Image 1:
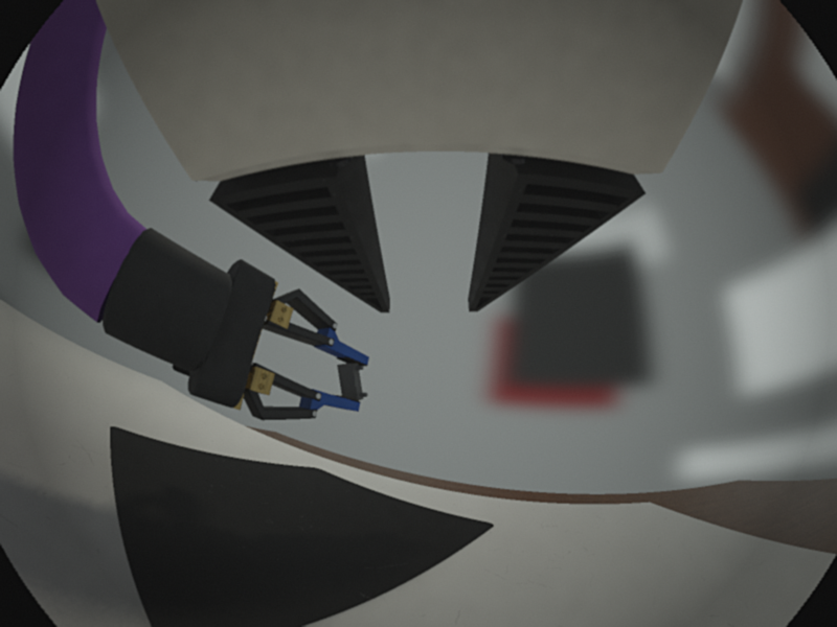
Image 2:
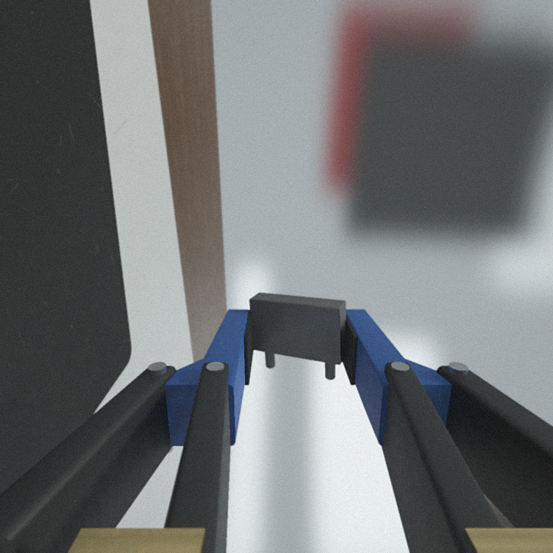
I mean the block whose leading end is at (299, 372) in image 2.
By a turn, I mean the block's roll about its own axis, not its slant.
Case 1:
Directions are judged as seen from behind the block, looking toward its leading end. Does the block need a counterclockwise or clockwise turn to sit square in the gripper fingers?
counterclockwise
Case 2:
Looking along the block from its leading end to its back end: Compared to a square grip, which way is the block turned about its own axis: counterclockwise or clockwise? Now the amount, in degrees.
counterclockwise, 25 degrees
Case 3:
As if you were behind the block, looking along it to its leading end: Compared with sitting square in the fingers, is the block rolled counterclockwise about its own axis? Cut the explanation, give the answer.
no
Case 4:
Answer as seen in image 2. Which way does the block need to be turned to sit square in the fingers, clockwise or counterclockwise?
counterclockwise
